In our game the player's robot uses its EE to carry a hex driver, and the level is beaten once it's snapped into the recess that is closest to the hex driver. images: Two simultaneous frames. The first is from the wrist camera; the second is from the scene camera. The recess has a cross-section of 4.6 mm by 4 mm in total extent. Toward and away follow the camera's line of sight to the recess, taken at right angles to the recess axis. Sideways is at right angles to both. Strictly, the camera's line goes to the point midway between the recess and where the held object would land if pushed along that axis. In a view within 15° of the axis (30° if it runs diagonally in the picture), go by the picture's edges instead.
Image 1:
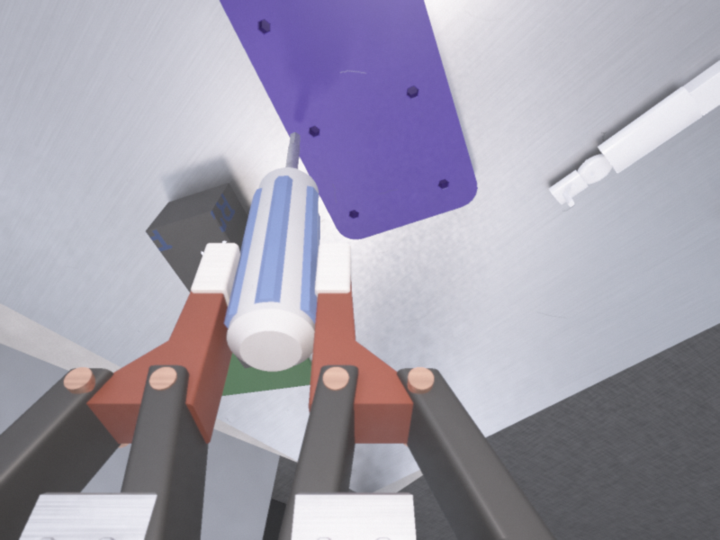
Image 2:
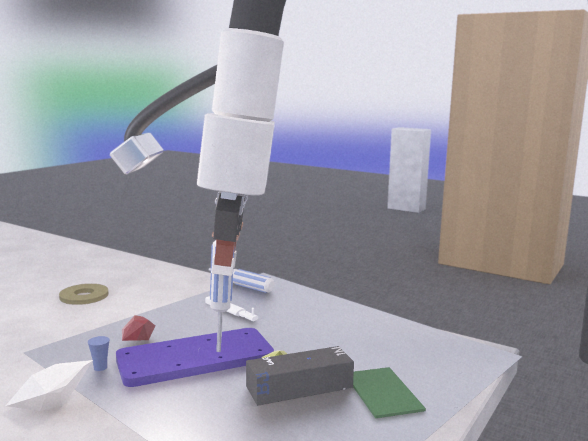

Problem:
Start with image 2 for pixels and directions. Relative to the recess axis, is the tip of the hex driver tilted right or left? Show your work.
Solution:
Tip at (218, 351)
50 mm back along its center line: (220, 300)
If it were straight, that would be at (217, 301)
The difference has a component of 3.1 px right
At about 1.09 px/mm, that's 3.1 / 1.09 = 2.8 mm
Its tail end leans asin(2.8 / 50) = 3° that way, so its tip points left
So: Left
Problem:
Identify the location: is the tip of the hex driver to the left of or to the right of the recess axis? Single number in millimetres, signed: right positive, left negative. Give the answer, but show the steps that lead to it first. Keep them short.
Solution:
Tip at (218, 351), recess at (220, 357)
Gap along the axis ≈ 8.7 mm
Pushed straight in, it lands at (218, 360)
Its miss has a component of 1.9 px left
Scale that way ≈ 1.06 px/mm
Offset = 1.9 / 1.06 = 1.8 mm
So: -1.8
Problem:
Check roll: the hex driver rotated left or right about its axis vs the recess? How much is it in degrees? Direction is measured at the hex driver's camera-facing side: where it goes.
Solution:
1 degree right
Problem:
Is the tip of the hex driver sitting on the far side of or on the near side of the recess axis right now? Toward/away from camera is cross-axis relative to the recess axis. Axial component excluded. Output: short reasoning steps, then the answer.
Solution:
Image 2: tip at (218, 351), recess at (220, 357)
Image 1: tip at (295, 137), recess at (314, 131)
Let g be the gap along the axis, d the offset away from image 2's camera, and s the offset to the right in image 2
s ≈ -1.8 mm
In image 2 it looks 5.1 mm out along the axis: 0.89 g + 0.45 d = 5.1
In image 1 it looks -6.0 mm across the axis (right is positive): 0.87 d + 0.49 s = -6.0
Solving: g = 8.7 mm, d = -5.9 mm
So: Near side
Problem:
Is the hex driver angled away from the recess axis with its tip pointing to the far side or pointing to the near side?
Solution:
Near side
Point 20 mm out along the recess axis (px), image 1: (306, 151)
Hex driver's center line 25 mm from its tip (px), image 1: (291, 167)
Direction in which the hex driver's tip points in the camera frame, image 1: [-0.06, -0.63, 0.77]
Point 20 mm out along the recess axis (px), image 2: (220, 337)
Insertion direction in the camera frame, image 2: [-0.01, 0.97, 0.24]
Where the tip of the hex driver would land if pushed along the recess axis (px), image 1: (298, 128)
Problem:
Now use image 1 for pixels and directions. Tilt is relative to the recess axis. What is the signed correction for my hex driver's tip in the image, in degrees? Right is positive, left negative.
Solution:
7°
